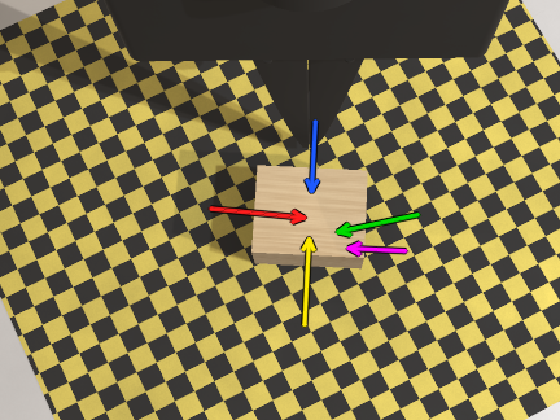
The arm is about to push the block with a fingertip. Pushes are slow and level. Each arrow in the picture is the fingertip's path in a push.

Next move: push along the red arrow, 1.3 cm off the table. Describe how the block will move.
It slides along with almost no turn.
